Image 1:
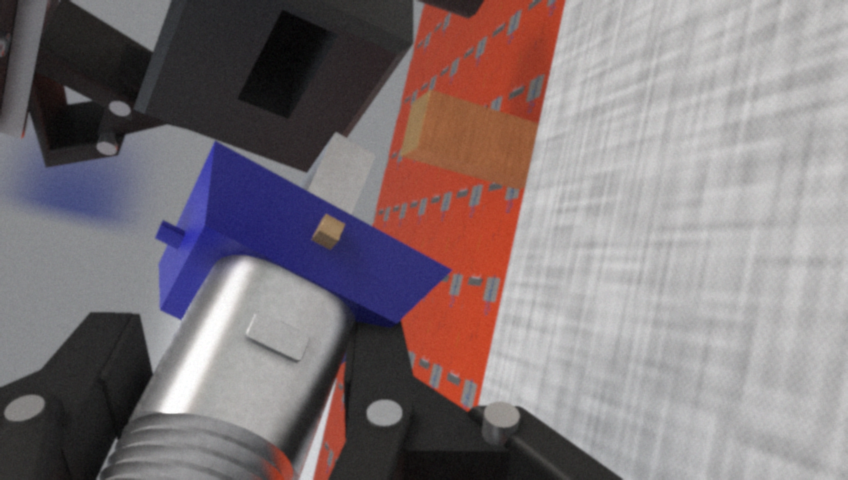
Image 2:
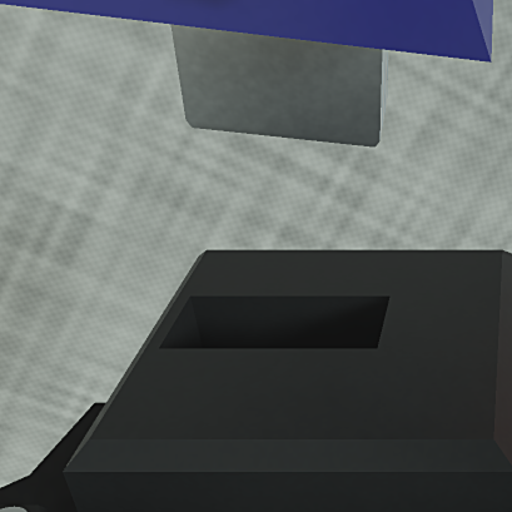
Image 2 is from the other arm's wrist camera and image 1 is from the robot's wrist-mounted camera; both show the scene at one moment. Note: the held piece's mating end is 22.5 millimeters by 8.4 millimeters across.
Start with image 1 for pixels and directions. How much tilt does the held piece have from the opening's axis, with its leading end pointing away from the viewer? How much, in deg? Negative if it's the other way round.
-4
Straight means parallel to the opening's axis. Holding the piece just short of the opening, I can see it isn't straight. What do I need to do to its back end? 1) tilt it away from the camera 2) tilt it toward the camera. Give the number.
2
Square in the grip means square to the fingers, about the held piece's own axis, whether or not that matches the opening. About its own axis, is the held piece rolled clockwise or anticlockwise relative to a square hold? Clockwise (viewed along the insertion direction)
Clockwise
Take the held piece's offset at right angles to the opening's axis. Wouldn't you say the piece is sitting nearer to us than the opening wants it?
No
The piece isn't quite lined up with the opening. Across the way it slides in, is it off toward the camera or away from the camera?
away
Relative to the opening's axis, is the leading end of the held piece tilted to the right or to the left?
Right
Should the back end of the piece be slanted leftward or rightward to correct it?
It should be slanted rightward.
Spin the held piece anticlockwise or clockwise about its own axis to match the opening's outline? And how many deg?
Clockwise, 1 degree
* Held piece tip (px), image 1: (333, 172)
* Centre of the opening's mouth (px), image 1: (285, 68)
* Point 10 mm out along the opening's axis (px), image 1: (279, 102)
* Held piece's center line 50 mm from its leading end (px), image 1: (227, 408)
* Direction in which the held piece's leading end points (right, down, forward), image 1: [0.26, -0.78, 0.57]
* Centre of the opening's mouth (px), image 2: (279, 321)
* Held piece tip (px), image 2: (290, 118)
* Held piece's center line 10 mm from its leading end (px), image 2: (286, 45)
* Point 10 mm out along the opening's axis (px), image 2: (266, 249)
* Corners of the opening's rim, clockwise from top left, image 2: (190, 295), (390, 295), (377, 348), (158, 348)
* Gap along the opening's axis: 21.2 mm
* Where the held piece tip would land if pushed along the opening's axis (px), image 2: (312, 267)
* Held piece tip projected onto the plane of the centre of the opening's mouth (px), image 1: (340, 97)
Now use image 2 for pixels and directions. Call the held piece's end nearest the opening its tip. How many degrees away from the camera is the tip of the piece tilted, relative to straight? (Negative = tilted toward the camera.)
15°
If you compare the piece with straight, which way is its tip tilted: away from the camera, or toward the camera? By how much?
Away from the camera, 15 degrees
